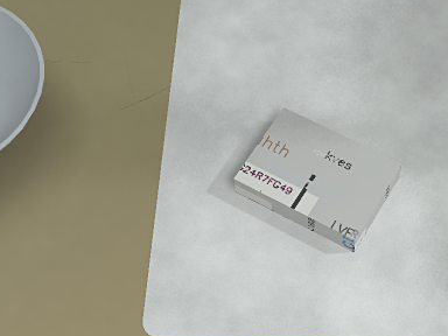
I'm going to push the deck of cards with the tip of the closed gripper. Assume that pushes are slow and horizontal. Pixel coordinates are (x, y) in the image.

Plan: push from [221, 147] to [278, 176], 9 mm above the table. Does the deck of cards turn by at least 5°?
Yes.

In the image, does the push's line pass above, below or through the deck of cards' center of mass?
Below it

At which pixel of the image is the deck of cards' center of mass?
[318, 178]
